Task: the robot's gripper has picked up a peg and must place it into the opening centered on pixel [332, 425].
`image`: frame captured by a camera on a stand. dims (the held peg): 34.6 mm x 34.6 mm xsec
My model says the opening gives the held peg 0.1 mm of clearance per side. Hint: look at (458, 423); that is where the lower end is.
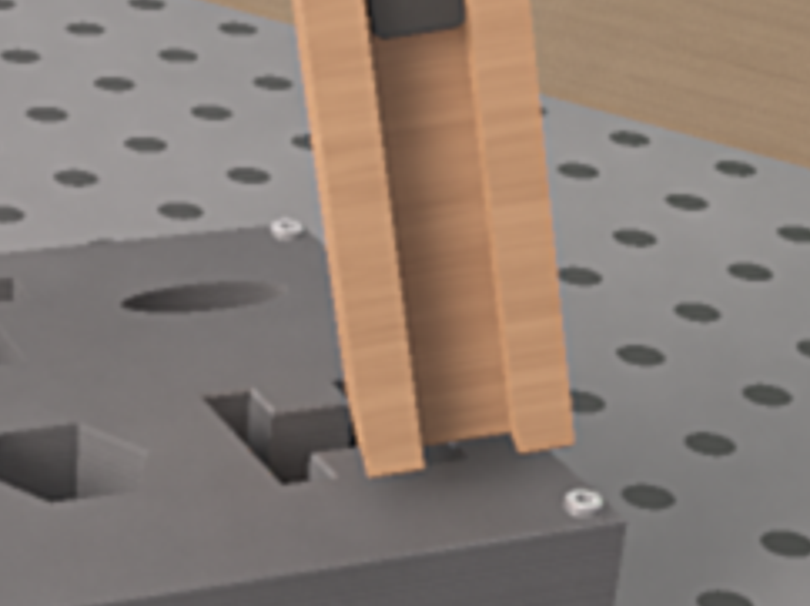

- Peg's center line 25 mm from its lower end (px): (441, 286)
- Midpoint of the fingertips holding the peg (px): (411, 12)
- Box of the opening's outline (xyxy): [210, 376, 456, 479]
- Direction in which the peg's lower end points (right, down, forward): [0.13, 0.88, 0.46]
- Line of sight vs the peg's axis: 66 degrees
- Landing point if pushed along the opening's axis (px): (453, 459)
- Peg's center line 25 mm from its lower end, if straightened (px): (474, 288)

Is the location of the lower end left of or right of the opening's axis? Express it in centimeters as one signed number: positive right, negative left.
2.15

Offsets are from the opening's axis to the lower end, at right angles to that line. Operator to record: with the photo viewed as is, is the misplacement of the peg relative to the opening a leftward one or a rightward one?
Rightward

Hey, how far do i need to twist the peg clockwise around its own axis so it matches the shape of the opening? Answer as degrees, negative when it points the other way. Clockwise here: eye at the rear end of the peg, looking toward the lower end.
-20

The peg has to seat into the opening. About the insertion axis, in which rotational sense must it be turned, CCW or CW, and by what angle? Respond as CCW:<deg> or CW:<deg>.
CCW:20

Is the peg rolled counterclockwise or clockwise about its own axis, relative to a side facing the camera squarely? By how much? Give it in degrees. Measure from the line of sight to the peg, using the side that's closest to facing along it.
5 degrees counterclockwise

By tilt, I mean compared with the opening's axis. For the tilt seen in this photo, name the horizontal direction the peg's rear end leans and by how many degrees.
Left, 13°

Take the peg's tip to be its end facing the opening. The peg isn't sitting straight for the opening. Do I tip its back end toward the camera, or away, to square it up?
Toward

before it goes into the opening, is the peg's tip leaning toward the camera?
yes

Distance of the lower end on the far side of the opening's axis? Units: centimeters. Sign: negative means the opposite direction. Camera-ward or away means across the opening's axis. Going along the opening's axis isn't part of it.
-0.82

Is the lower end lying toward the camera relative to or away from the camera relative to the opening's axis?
Toward
